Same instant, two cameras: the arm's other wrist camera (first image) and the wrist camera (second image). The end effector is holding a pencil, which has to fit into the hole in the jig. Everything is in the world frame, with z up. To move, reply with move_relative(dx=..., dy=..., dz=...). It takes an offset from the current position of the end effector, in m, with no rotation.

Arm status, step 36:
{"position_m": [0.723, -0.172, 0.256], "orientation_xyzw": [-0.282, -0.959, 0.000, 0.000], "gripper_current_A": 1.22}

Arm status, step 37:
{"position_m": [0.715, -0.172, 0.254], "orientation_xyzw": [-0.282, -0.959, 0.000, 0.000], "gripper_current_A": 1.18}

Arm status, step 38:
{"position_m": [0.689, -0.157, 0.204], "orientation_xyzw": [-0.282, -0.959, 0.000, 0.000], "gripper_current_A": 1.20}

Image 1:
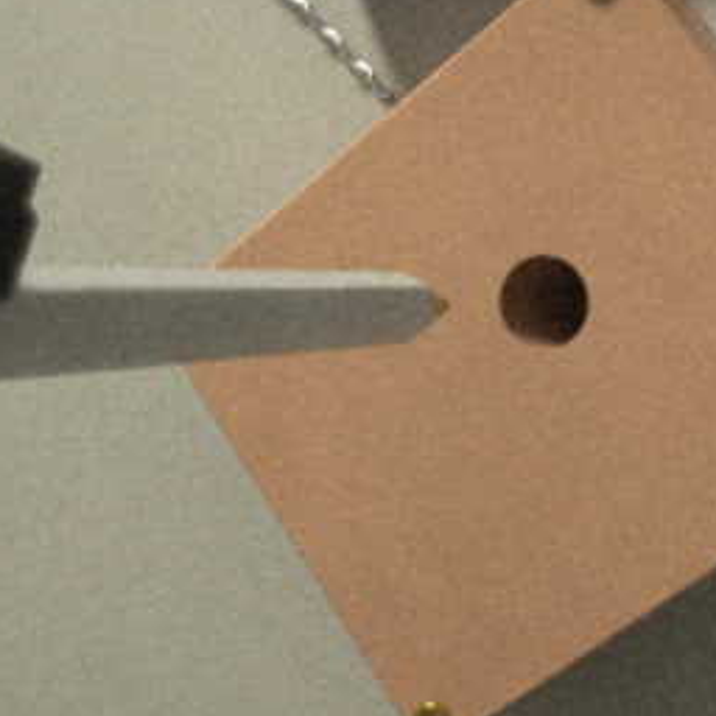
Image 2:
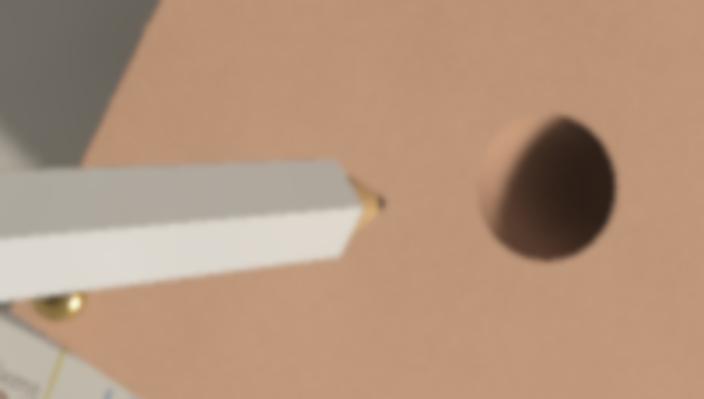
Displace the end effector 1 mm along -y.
move_relative(dx=0.000, dy=-0.001, dz=0.000)
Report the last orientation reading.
[-0.282, -0.959, 0.000, 0.000]
